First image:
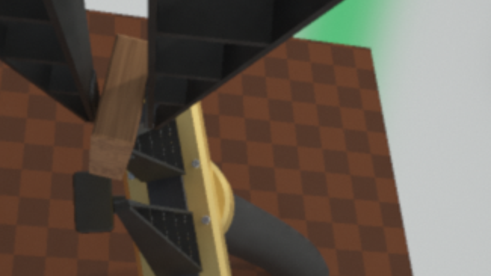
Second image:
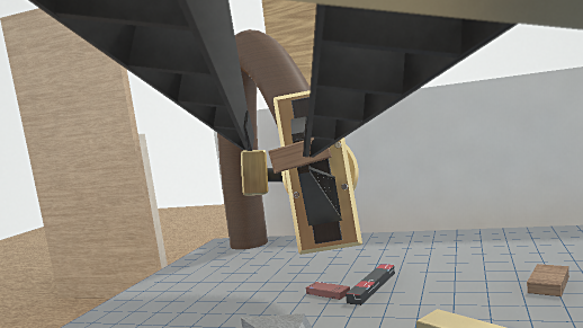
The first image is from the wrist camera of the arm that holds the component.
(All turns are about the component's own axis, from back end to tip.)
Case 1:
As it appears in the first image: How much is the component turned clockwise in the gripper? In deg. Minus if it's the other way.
6

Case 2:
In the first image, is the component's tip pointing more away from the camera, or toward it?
Away

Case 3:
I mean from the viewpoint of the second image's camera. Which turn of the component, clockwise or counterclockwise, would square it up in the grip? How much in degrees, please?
Clockwise, 6°
